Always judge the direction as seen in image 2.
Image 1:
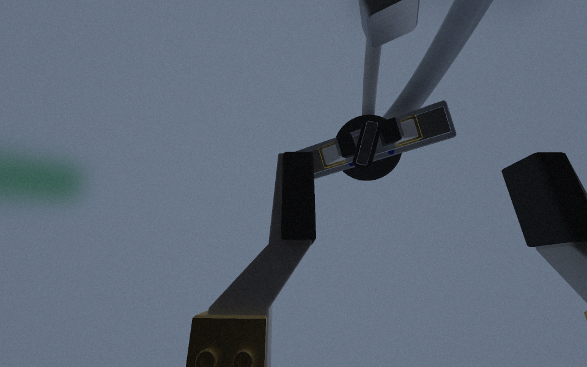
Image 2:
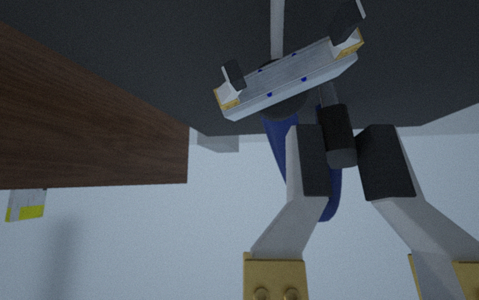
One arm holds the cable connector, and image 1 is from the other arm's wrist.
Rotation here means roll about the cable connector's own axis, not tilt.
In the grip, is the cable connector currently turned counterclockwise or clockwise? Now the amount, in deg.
Counterclockwise, 31 deg
